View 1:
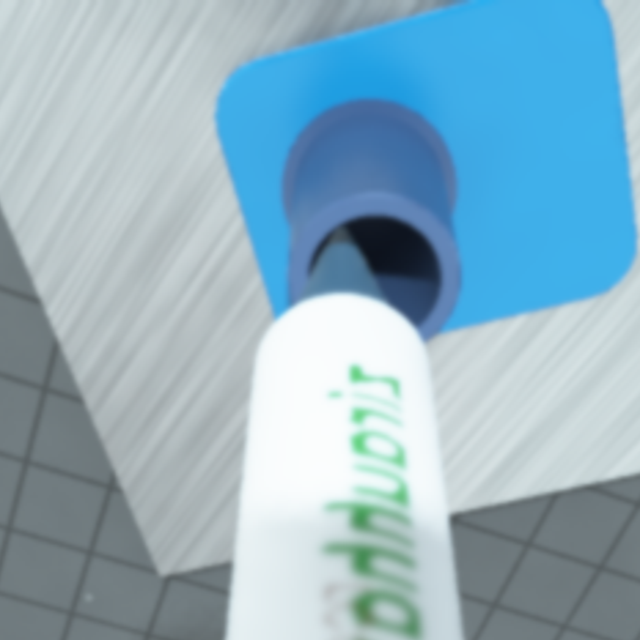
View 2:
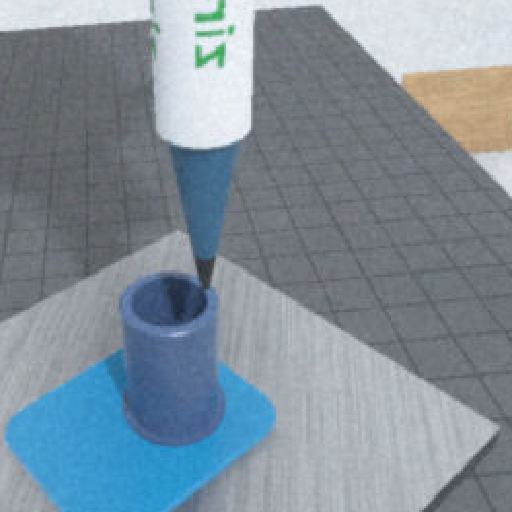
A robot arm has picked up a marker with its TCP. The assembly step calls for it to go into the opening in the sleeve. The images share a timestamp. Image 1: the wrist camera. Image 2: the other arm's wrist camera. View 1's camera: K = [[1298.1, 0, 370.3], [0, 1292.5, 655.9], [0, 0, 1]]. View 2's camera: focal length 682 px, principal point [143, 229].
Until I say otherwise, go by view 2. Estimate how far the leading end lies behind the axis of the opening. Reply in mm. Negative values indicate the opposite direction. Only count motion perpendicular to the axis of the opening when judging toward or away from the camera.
-7
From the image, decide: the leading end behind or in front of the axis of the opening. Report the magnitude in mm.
7 mm in front
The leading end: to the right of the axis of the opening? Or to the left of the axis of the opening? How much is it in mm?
9 mm right
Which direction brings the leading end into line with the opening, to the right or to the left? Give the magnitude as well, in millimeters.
9 mm left
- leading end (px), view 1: [341, 233]
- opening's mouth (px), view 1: [374, 280]
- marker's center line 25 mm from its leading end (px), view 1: [341, 314]
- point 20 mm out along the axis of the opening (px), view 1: [378, 342]
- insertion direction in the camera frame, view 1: [-0.02, -0.63, 0.78]
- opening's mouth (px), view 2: [168, 300]
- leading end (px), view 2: [205, 287]
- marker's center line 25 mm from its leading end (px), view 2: [204, 194]
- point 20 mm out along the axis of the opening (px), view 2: [165, 234]
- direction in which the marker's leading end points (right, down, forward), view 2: [0.06, 0.83, 0.56]
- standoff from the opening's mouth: 10 mm
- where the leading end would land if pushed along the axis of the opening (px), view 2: [206, 319]
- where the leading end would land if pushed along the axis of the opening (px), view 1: [340, 207]
